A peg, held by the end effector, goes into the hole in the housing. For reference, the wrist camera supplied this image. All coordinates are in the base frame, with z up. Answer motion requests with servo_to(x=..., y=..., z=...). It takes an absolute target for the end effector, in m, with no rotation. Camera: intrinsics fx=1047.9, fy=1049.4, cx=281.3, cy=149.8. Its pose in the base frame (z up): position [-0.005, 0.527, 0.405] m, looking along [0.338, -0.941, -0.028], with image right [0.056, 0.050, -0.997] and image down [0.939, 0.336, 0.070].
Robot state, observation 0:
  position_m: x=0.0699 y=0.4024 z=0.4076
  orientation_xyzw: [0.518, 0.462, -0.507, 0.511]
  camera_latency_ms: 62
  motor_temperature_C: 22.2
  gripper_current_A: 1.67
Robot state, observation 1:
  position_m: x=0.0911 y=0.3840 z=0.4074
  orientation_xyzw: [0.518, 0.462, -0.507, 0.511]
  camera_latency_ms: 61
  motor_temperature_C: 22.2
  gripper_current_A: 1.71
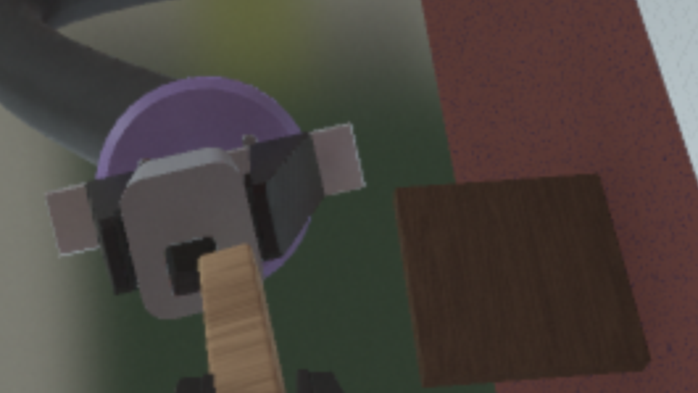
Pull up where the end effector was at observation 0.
x=0.0699 y=0.4024 z=0.4076
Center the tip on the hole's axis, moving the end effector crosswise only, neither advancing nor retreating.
servo_to(x=0.0921, y=0.3847, z=0.4149)
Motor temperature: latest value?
22.2 C
